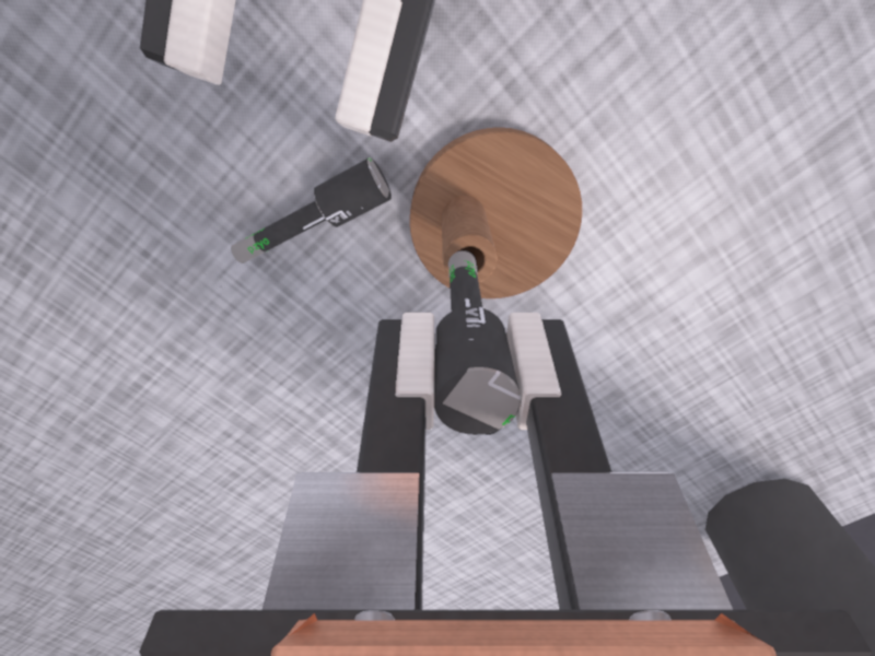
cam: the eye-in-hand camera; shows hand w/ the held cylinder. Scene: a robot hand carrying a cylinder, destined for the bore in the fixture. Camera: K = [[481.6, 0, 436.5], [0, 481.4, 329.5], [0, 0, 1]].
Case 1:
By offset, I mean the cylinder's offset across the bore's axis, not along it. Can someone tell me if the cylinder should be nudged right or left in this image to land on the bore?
It should be nudged right.
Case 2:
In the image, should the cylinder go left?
No
